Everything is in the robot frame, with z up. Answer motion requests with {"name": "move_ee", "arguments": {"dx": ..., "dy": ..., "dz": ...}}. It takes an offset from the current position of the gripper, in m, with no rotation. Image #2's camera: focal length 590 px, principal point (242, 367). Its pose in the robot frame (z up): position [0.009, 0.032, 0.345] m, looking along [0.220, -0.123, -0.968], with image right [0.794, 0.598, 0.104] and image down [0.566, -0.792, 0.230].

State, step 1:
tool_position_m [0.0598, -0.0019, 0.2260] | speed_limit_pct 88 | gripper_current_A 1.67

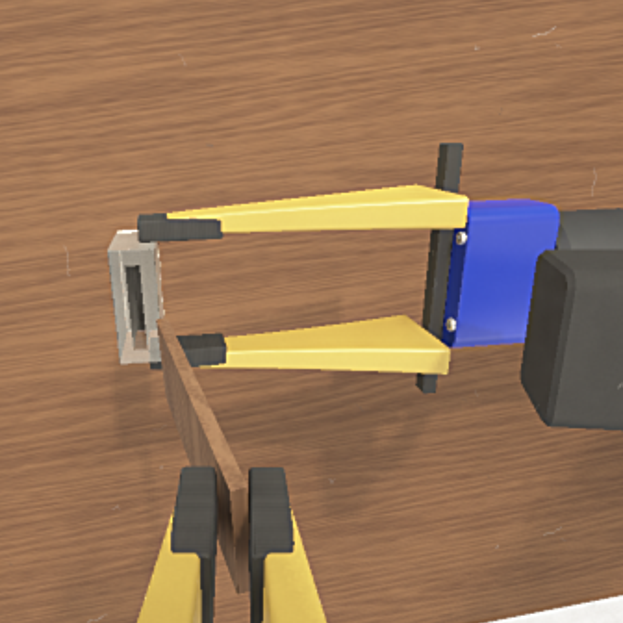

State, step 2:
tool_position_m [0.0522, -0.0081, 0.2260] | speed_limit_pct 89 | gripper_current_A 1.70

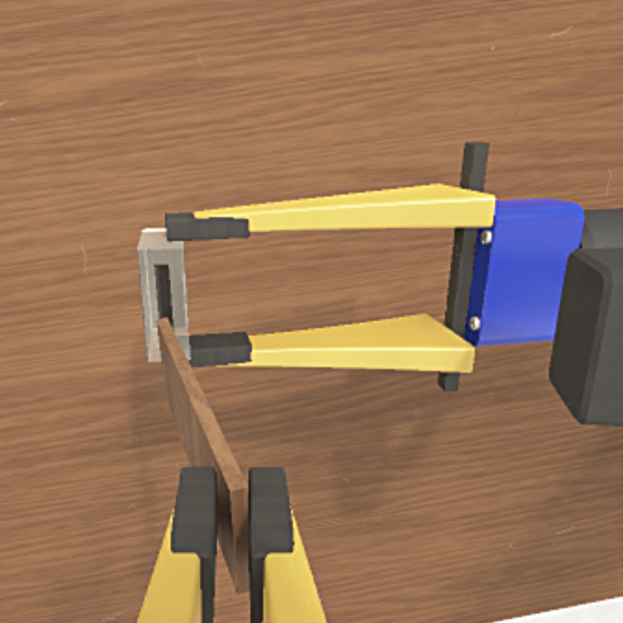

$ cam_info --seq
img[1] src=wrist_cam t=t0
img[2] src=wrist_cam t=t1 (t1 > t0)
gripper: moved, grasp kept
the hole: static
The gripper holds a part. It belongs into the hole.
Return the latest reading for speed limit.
89%

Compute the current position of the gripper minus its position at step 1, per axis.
[-0.0076, -0.0062, 0.0000]
